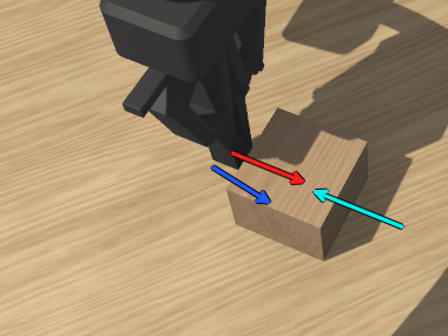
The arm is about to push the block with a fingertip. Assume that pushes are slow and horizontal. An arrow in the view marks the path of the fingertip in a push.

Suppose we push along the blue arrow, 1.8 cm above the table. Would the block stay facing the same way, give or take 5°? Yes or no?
No
